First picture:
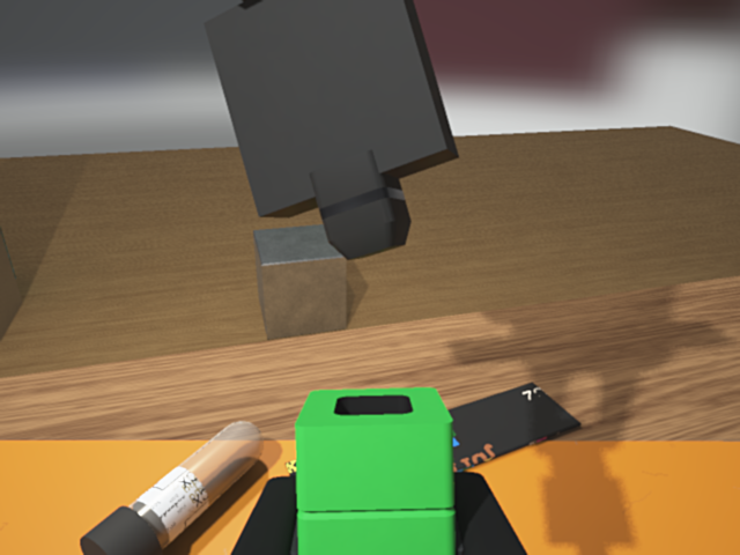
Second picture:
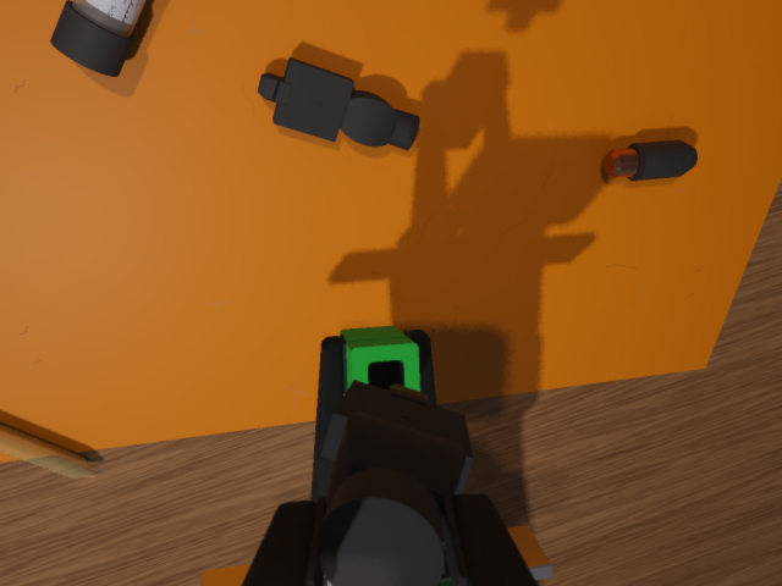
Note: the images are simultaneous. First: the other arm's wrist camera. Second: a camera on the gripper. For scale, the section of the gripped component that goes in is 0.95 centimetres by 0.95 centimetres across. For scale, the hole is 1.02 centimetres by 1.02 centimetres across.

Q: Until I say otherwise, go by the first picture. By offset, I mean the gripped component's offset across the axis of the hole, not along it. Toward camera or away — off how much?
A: 1.3 mm toward the camera.

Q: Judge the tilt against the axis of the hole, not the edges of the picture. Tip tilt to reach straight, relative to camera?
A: 2° away from the camera.

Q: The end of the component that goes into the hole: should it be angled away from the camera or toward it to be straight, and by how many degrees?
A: Away from the camera, 2°

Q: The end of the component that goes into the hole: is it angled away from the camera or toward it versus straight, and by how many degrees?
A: Toward the camera, 2°

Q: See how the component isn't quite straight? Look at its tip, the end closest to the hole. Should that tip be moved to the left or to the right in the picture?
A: Left

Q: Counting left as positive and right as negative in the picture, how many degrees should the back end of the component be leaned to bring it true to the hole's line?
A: -15°

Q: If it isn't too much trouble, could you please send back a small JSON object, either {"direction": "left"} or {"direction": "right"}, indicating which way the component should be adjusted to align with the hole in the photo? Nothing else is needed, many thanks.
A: {"direction": "left"}

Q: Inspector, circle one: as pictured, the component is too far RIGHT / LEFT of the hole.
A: Right
